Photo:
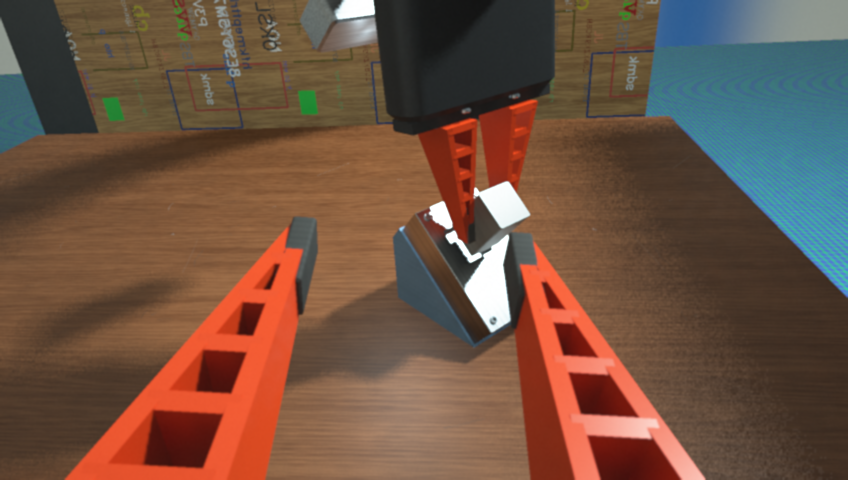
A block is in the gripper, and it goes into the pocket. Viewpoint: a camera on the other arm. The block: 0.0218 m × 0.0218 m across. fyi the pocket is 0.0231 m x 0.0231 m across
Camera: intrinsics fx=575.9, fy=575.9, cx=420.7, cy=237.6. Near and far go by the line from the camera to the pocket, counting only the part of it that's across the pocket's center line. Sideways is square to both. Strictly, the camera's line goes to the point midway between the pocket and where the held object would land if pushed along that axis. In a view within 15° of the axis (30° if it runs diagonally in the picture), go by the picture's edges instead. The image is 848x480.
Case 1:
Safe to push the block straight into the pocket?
Yes. It's lined up and straight, so guide it straight in.

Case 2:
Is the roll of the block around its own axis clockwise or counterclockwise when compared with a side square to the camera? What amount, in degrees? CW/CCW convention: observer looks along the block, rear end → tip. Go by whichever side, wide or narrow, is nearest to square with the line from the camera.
16 deg clockwise
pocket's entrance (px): (468, 240)
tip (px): (474, 234)
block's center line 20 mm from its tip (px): (491, 217)
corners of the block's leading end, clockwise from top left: (450, 224), (478, 212), (499, 243), (471, 257)
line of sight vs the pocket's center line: 39 deg
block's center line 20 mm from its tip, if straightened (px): (491, 217)
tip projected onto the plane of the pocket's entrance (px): (468, 240)
